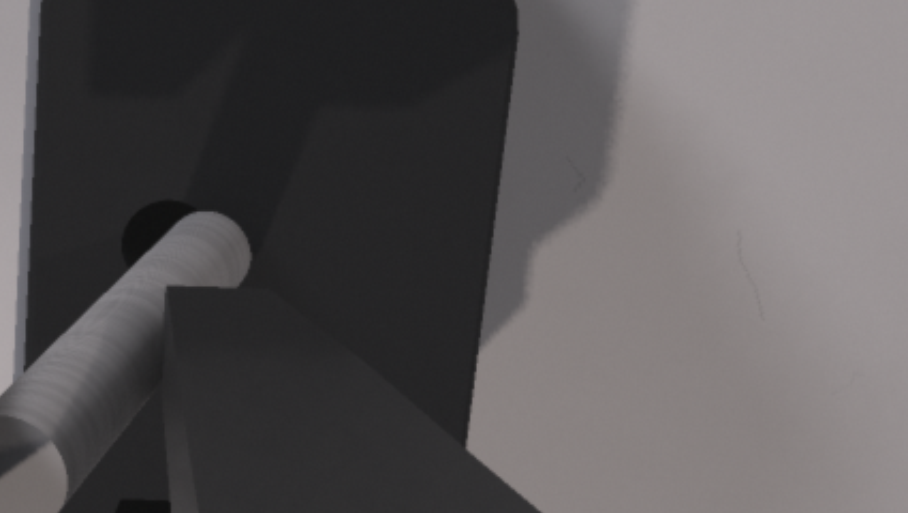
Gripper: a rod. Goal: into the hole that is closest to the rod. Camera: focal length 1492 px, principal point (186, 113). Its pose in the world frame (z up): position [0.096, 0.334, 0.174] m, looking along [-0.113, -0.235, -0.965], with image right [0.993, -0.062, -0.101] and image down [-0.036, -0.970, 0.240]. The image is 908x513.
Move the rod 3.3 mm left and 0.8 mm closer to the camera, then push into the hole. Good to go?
Not yet. Tilt the rod's tail end 20 degrees right and 4 degrees farther from the camera, pivoting on its tip. Then make that move, and push it straight in.
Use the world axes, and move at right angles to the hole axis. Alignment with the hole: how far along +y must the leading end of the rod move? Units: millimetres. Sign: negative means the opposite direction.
0.5
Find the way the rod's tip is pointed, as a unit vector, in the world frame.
[0.20, -0.02, -0.98]
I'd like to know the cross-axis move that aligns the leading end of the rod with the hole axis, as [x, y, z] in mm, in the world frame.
[-3.3, 0.5, 0.5]
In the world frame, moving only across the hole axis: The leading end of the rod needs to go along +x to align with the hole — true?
No
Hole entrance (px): (168, 244)
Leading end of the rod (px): (208, 252)
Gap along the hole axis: 1.4 mm
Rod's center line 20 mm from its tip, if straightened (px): (228, 348)
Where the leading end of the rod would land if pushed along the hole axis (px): (207, 247)
